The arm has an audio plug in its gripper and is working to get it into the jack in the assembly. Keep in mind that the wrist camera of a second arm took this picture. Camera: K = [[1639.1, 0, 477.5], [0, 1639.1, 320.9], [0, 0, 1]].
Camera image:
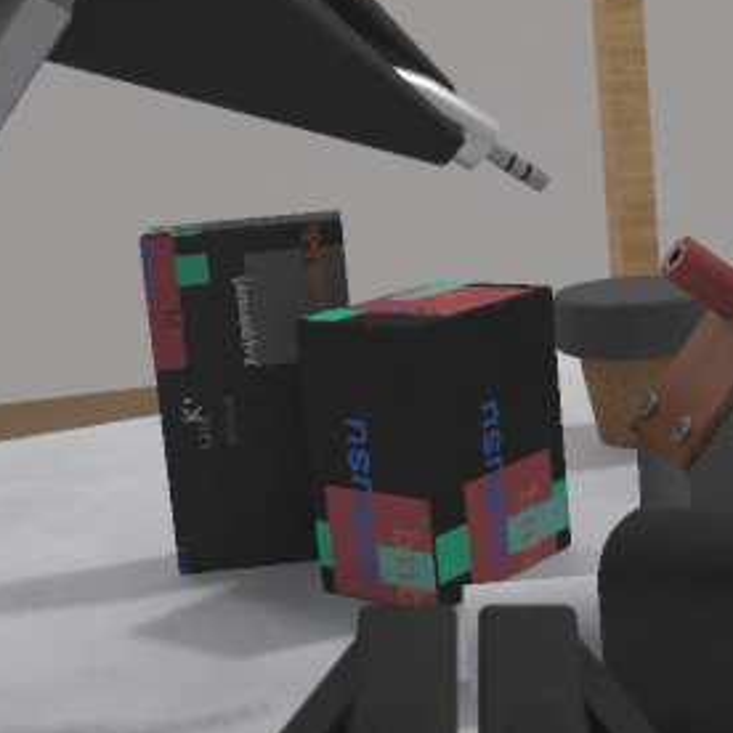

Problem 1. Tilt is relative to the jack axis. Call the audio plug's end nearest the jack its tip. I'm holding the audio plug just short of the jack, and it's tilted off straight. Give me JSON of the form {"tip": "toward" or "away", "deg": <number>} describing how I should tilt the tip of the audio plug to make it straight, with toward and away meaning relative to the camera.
{"tip": "toward", "deg": 9}
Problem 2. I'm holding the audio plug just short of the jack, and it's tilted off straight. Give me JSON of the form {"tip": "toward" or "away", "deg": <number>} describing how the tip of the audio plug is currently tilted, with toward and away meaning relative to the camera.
{"tip": "away", "deg": 9}
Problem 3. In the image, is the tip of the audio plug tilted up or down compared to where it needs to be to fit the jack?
up
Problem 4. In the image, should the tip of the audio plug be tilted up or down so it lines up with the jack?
down
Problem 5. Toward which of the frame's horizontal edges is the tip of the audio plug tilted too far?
Toward the top edge
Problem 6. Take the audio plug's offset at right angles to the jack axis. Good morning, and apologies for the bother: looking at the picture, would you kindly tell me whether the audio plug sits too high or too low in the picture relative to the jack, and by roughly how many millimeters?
Too low, by 2.9 mm
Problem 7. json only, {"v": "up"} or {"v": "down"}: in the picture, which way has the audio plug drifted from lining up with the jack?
{"v": "down"}
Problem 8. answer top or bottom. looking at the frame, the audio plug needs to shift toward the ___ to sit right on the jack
top
